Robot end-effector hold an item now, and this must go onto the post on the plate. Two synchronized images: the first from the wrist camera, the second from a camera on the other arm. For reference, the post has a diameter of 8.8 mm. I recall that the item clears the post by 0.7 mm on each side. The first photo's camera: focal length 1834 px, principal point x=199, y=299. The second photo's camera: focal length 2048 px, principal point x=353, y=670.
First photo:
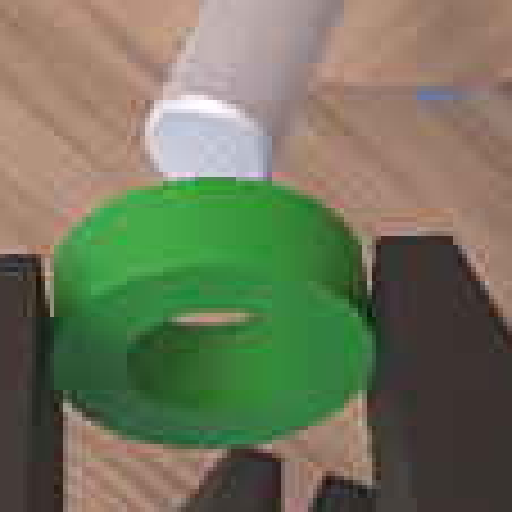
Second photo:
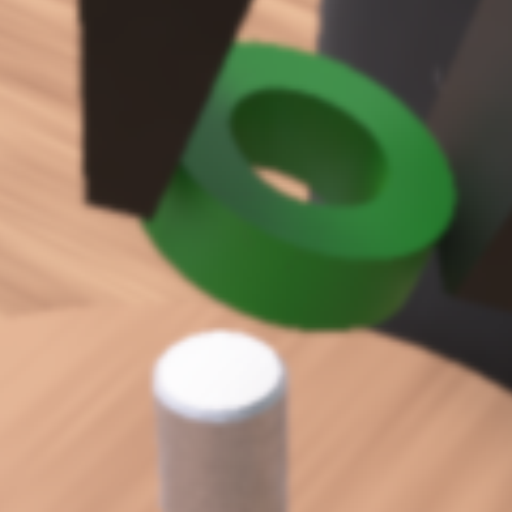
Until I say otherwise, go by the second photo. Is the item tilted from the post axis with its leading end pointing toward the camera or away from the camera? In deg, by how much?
away, 5.2 degrees
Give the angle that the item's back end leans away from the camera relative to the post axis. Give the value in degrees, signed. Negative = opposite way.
-5.2
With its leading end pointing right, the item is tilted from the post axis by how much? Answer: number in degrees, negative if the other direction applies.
-20.3
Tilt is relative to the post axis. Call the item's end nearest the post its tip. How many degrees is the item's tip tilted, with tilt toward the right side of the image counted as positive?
-20.3°
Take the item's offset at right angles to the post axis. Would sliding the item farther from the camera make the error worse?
Yes
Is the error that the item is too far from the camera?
Yes
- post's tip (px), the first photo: x=205, y=156
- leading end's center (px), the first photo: x=208, y=274
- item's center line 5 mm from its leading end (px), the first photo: x=211, y=343
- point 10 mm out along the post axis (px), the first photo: x=154, y=265
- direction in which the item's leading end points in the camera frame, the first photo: [-0.03, -0.80, 0.59]
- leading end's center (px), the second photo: x=273, y=226
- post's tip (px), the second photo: x=220, y=370
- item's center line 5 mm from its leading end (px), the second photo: x=302, y=164
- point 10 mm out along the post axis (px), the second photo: x=215, y=241
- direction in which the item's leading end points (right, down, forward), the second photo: [-0.37, 0.58, 0.73]
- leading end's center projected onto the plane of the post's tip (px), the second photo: x=274, y=360
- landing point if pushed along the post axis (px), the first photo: x=260, y=158
